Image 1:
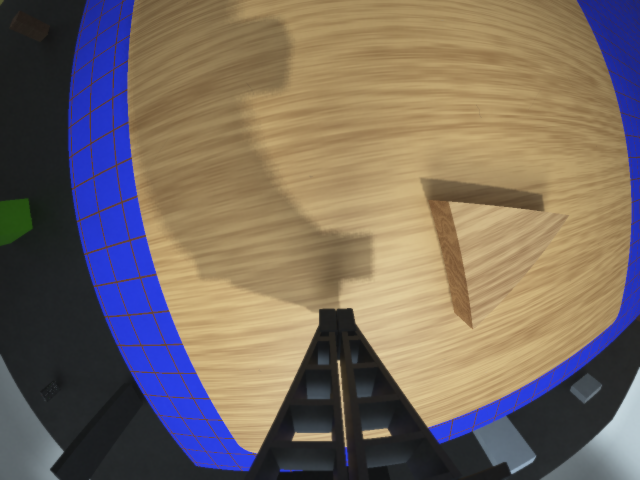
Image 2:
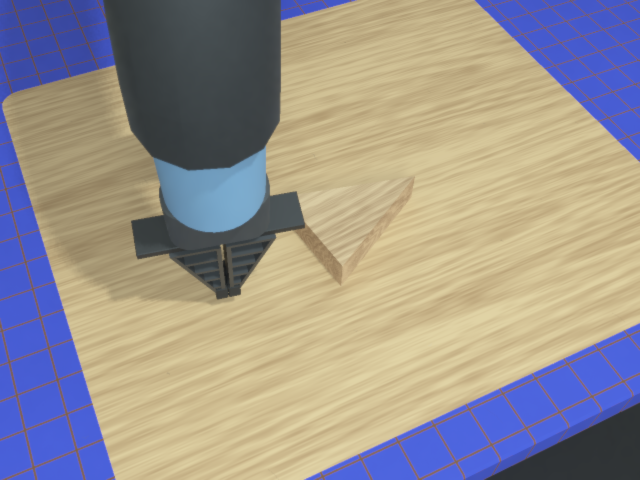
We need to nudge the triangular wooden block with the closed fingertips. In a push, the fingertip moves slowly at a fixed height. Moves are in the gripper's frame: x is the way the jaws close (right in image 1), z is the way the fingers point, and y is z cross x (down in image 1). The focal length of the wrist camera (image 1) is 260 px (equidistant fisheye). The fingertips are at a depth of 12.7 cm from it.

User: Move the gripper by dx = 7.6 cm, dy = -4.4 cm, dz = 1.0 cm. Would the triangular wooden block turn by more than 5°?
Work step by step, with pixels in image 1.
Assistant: The push goes from (335, 324) to (478, 234).
In image 1, it goes mostly right.
The center of mass is at (495, 245). Projected to the push's height, it's at (502, 248).
The push's line passes above the center of mass.
Pushing right, above the center of mass, turns it clockwise.
Answer: Yes
